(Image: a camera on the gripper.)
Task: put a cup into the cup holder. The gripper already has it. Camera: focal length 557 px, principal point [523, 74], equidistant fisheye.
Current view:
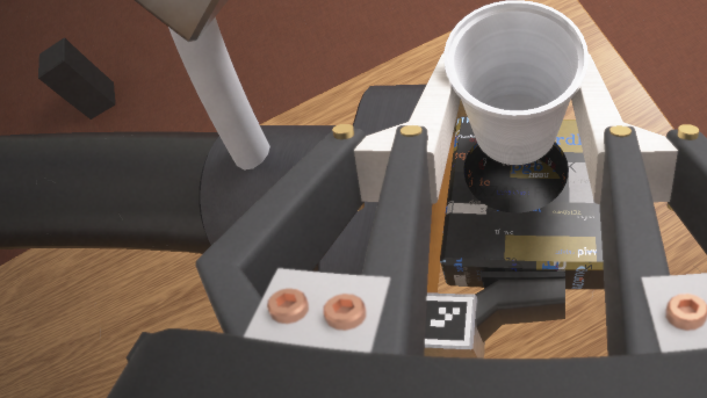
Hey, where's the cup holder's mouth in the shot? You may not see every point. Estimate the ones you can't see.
[516, 168]
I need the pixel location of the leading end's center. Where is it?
[515, 127]
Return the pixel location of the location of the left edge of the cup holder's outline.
[463, 167]
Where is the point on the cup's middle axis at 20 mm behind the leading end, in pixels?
[515, 94]
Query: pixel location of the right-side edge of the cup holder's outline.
[568, 167]
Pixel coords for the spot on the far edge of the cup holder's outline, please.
[516, 127]
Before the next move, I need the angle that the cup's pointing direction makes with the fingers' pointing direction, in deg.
57
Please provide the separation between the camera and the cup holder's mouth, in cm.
18.5 cm
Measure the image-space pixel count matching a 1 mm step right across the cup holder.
3.0
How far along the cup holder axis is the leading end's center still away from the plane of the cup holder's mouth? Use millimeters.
8.8 mm
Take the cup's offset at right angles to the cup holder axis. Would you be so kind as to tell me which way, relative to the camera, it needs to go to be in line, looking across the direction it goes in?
Toward the camera
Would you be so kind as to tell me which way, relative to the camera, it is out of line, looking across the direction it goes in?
Away from the camera
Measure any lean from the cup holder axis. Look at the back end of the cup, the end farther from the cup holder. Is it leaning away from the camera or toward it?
Toward it
